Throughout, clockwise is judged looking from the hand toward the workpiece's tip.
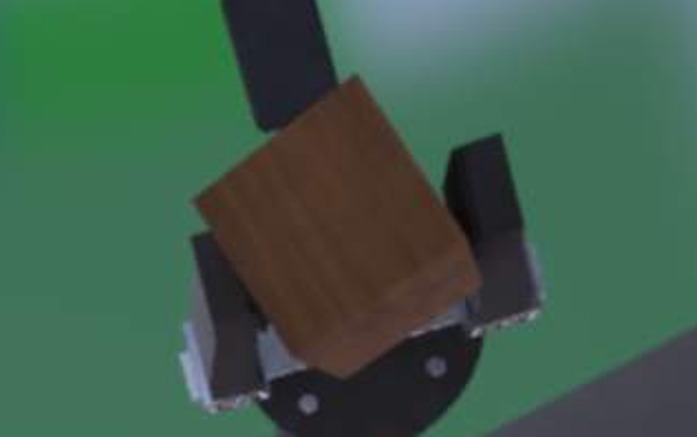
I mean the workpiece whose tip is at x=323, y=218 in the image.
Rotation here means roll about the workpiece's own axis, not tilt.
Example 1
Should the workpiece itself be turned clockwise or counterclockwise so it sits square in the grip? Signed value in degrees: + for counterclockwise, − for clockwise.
+17
